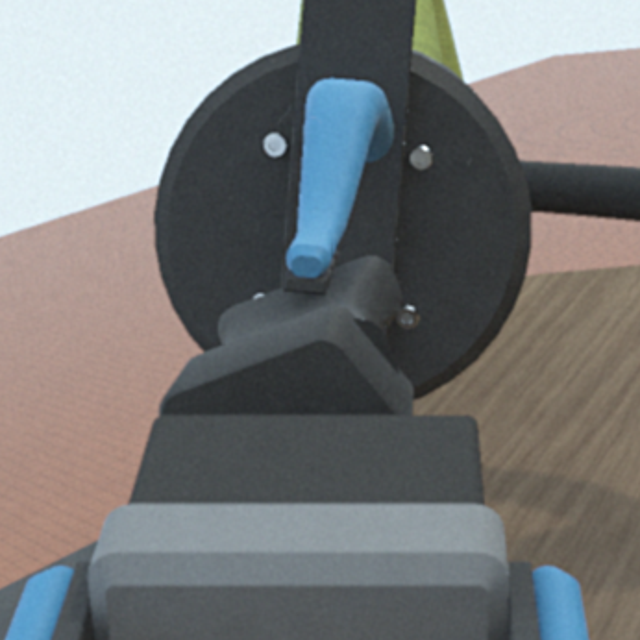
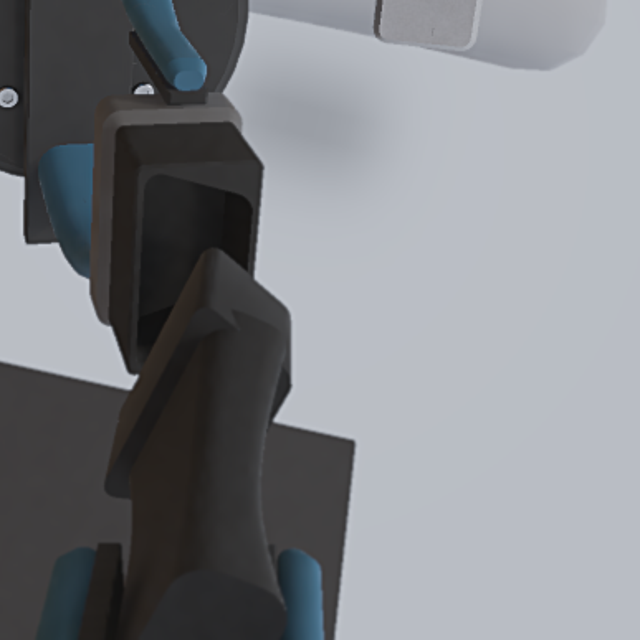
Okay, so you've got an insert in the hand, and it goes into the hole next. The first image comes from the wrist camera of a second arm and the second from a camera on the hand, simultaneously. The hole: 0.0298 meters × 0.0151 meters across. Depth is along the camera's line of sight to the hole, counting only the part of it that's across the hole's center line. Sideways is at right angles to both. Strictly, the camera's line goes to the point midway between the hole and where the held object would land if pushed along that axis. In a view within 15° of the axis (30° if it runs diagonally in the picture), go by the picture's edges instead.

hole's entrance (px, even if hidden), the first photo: (317, 485)
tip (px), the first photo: (268, 425)
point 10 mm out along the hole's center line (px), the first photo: (323, 427)
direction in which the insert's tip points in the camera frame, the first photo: [-0.01, 0.08, -1.00]
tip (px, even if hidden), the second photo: (211, 350)
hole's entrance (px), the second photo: (194, 271)
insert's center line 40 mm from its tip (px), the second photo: (188, 566)
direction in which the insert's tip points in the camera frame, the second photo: [0.02, -0.37, 0.93]
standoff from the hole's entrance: 1.04 cm
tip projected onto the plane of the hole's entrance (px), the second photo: (191, 310)
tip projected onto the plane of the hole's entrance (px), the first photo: (258, 486)
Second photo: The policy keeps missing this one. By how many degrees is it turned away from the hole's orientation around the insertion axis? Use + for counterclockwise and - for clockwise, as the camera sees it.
-21°
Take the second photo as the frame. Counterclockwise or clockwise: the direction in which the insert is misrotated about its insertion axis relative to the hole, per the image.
clockwise
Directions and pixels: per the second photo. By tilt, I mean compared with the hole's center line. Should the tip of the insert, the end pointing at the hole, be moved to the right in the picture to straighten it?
No
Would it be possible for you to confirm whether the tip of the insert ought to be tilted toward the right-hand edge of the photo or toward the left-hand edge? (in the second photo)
It ought to be tilted toward the left-hand edge.
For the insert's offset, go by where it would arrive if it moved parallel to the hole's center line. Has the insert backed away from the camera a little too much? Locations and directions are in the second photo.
Yes
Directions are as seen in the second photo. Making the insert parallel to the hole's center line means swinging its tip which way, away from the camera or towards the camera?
towards
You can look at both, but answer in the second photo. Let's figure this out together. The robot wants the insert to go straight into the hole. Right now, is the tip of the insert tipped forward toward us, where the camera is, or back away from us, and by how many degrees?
Back away from us, 9 degrees.
